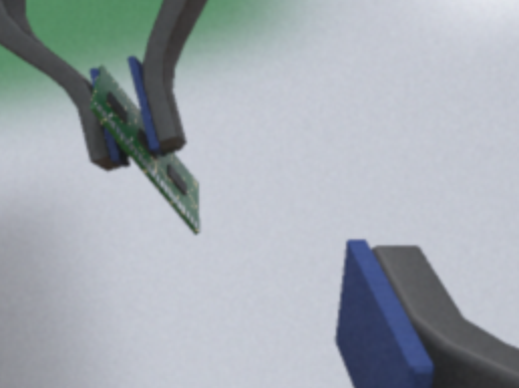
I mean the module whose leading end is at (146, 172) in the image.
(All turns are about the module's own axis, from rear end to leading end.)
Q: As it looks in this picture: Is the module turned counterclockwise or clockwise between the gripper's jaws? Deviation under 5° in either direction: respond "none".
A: Counterclockwise
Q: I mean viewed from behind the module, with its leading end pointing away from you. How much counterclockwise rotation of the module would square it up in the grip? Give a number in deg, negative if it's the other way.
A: 18
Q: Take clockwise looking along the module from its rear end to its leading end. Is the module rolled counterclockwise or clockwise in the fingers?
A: Clockwise
